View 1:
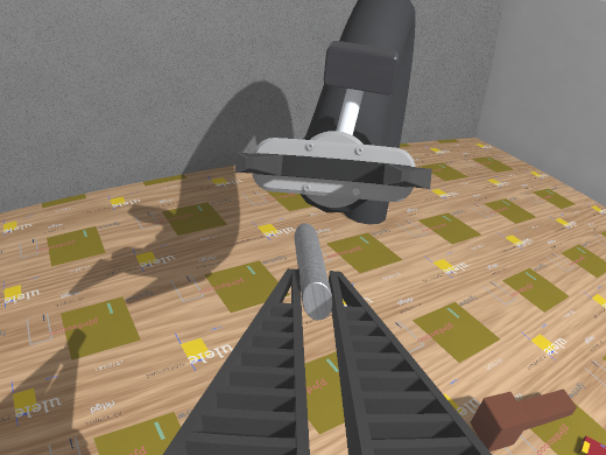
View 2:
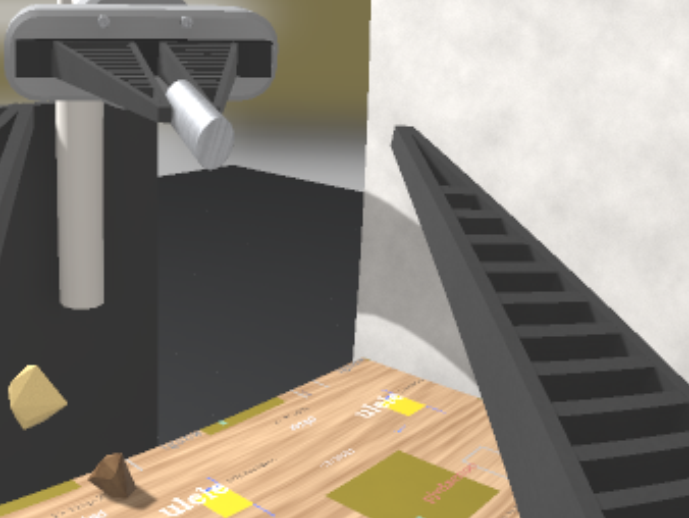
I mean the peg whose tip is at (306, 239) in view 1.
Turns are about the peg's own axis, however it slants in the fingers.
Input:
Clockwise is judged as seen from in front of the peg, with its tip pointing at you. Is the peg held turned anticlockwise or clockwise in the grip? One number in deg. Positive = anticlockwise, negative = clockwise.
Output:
-14
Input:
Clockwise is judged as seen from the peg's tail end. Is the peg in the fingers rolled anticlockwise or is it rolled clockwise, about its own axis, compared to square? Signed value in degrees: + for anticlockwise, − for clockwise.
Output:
14
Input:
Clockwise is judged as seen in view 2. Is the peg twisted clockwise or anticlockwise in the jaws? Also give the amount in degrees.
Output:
Clockwise, 14 deg
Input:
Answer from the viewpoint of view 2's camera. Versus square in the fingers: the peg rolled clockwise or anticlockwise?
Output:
Clockwise
